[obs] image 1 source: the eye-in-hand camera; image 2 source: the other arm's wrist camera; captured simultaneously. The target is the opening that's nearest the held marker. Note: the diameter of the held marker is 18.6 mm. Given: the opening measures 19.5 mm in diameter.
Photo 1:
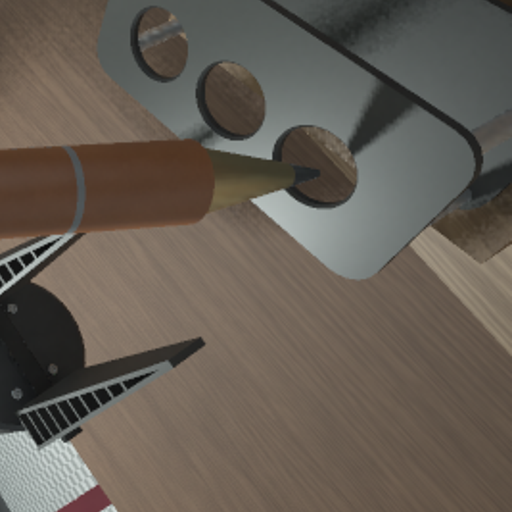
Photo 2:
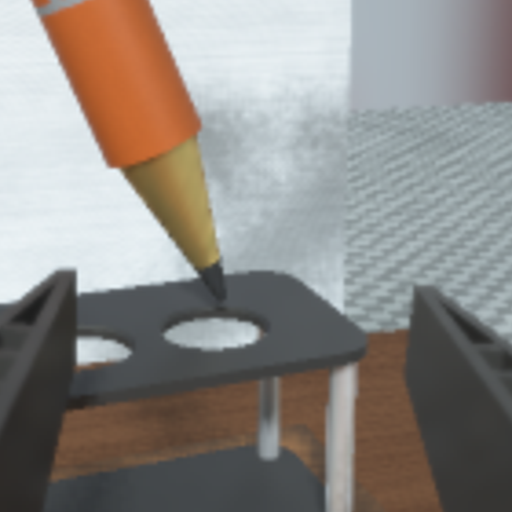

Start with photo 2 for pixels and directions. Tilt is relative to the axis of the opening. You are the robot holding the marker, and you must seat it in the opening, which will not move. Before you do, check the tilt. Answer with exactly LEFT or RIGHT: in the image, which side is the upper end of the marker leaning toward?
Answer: LEFT

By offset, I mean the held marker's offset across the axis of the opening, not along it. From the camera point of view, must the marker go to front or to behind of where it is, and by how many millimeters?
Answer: To front, 4 mm

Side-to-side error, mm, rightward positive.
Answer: 2 mm
